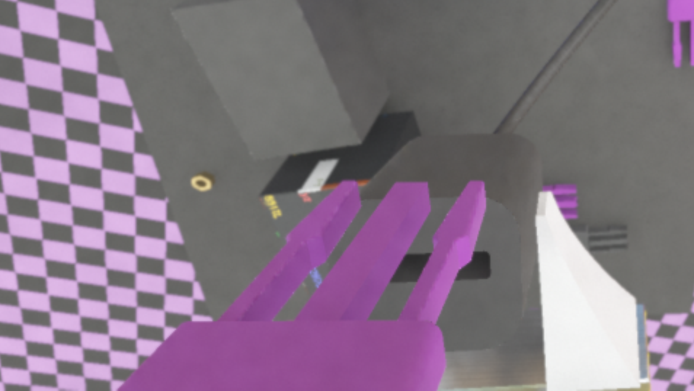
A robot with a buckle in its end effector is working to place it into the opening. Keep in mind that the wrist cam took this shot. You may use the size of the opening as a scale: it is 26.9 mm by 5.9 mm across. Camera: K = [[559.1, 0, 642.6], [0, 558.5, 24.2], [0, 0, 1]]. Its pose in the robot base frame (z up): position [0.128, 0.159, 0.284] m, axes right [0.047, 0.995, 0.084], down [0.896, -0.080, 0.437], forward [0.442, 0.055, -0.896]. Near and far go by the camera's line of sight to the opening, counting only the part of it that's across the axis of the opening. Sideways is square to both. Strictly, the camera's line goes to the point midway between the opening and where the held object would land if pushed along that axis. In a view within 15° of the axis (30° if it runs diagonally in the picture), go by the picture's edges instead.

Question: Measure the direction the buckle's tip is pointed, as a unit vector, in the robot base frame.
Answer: [0.16, 0.07, -0.99]
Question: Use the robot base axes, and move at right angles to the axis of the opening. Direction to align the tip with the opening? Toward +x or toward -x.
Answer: +x
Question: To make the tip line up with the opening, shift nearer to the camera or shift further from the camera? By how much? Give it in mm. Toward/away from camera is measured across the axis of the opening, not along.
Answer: further, 18.9 mm
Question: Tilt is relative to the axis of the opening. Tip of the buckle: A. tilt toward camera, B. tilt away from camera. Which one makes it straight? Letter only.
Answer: B
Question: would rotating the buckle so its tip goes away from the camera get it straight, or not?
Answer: yes
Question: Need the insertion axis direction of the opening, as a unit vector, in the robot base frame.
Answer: [0.31, 0.00, -0.95]
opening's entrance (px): (419, 267)
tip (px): (414, 194)
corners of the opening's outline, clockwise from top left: (346, 256), (489, 250), (491, 278), (348, 284)
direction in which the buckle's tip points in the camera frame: [-0.01, -0.30, 0.96]
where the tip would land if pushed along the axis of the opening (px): (435, 168)
